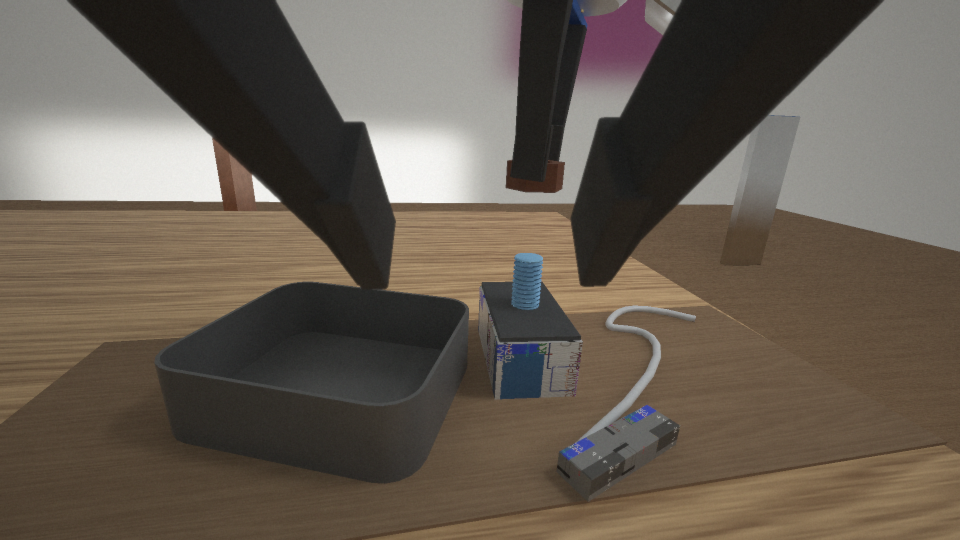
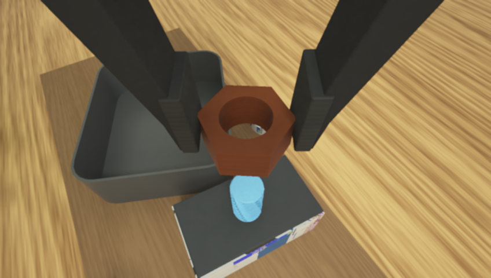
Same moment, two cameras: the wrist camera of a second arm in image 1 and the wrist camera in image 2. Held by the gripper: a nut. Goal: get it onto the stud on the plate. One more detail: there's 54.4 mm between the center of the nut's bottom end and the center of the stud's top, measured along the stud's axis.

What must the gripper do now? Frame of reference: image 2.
It's lined up and straight, so guide it straight on.
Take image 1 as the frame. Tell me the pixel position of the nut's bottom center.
(534, 188)
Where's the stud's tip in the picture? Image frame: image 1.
(528, 256)
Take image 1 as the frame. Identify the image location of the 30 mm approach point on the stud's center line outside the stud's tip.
(531, 220)
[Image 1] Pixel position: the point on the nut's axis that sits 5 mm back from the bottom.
(534, 182)
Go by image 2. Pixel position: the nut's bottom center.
(246, 142)
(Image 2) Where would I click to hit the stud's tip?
(246, 186)
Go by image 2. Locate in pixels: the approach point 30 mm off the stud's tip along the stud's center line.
(246, 165)
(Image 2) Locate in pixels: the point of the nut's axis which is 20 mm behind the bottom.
(245, 116)
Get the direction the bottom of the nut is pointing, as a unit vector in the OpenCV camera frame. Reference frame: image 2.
[0.01, 0.56, 0.83]
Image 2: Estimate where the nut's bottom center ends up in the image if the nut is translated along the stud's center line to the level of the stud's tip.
(246, 186)
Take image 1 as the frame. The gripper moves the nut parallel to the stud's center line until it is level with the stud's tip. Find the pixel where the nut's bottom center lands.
(528, 256)
